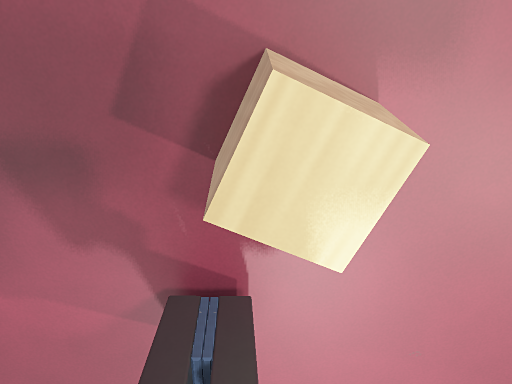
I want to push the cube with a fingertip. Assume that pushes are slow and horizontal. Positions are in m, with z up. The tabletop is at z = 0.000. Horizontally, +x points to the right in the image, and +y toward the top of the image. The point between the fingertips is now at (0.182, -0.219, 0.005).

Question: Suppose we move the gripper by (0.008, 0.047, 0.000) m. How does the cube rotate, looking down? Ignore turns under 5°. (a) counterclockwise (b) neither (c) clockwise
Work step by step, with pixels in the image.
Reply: The push goes from (211, 321) to (236, 161).
In the image, it goes mostly up.
The center of mass is at (301, 154). Projected to the push's height, it's at (297, 140).
The push's line passes left of the center of mass.
Pushing up, left of the center of mass, turns it clockwise.
Answer: c
